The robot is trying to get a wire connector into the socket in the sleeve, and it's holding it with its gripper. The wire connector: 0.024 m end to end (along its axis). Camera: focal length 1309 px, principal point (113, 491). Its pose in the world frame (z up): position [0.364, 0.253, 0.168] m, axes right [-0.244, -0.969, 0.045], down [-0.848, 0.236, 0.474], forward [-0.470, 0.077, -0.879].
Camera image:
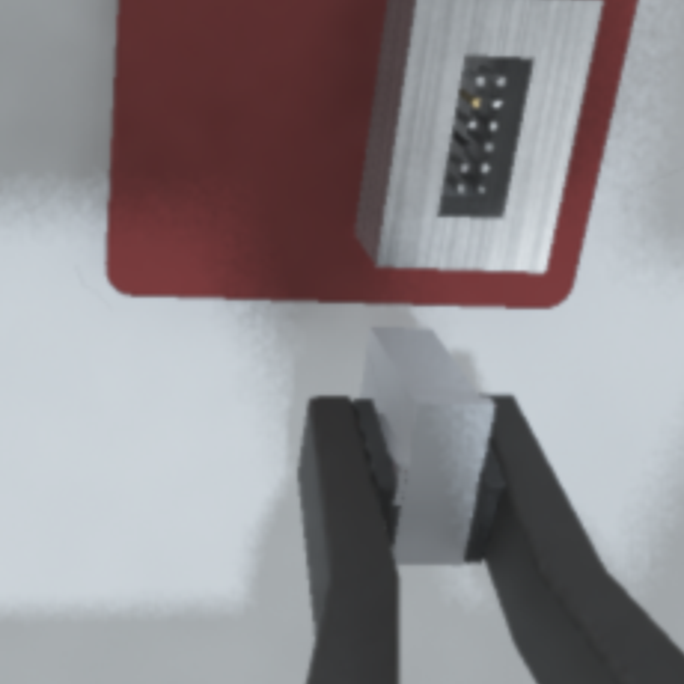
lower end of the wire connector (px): (389, 395)
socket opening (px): (484, 139)
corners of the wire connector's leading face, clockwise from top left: (369, 326), (431, 327), (408, 461), (349, 460)
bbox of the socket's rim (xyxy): [437, 54, 534, 219]
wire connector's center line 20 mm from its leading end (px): (431, 470)
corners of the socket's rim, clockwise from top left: (464, 54), (534, 57), (503, 219), (437, 216)
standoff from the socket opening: 5 mm
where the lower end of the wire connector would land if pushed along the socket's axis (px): (379, 378)
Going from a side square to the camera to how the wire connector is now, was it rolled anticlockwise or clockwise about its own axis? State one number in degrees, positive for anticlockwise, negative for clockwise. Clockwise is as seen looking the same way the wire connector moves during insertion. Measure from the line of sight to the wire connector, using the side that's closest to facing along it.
-34
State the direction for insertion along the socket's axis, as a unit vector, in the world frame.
[0.00, 0.00, -1.00]
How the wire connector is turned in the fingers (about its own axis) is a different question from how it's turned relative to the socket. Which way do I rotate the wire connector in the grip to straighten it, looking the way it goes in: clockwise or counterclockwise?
counterclockwise
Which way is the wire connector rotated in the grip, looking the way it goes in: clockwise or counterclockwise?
clockwise
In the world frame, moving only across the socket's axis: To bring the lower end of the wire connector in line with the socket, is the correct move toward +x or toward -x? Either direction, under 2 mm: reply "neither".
+x
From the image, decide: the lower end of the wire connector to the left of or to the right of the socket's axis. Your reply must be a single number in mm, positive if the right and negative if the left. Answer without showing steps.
-9
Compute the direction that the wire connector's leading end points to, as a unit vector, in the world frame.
[0.00, 0.00, -1.00]
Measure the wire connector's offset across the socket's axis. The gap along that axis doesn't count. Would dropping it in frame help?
No
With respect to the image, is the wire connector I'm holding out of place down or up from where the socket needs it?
down
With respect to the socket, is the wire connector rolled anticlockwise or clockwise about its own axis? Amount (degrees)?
0 degrees
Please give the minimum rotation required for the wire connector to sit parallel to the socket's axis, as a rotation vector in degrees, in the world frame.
[0, 0, 0]
